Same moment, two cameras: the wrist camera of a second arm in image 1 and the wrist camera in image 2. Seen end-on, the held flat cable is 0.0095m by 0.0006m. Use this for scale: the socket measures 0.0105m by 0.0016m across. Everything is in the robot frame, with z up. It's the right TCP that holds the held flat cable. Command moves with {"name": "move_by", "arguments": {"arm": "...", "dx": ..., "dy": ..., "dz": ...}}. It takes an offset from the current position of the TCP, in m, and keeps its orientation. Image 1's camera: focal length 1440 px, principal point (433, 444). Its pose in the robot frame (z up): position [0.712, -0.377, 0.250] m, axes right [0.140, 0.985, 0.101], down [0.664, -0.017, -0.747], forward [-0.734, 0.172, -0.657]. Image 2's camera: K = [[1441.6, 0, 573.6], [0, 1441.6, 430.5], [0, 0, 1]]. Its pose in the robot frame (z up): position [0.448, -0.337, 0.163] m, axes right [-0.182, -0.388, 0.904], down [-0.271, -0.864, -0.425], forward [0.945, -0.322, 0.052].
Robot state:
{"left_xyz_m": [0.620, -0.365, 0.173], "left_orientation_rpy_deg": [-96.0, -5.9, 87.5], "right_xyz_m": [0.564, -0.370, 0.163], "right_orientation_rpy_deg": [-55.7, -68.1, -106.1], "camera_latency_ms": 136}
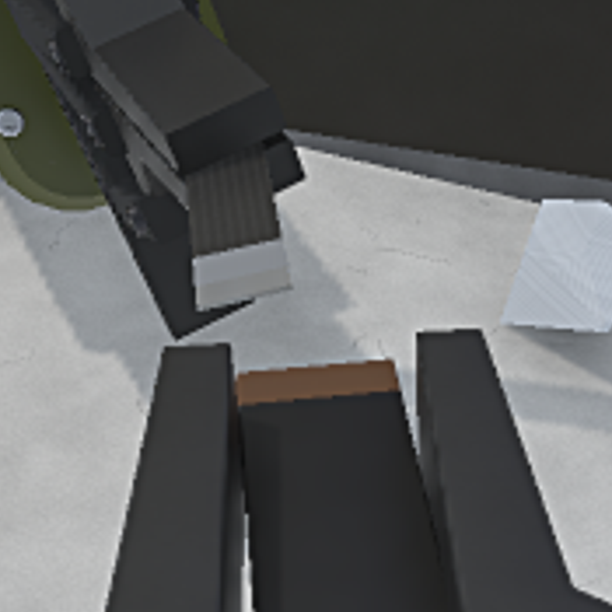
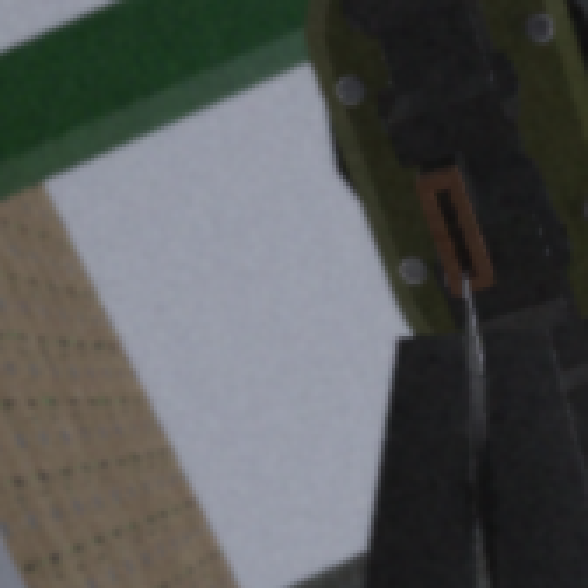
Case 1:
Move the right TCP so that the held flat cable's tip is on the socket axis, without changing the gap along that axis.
{"name": "move_by", "arguments": {"arm": "right", "dx": 0.000, "dy": 0.006, "dz": 0.001}}
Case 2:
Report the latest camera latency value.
136 ms
